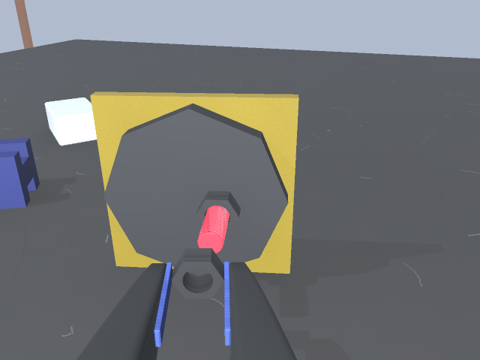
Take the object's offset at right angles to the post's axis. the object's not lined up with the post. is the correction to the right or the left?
to the right
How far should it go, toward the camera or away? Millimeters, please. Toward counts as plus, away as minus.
+4 mm
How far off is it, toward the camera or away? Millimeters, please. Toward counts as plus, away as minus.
-4 mm
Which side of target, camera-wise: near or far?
Far.
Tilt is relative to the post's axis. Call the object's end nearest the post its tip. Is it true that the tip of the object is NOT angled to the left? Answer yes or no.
no
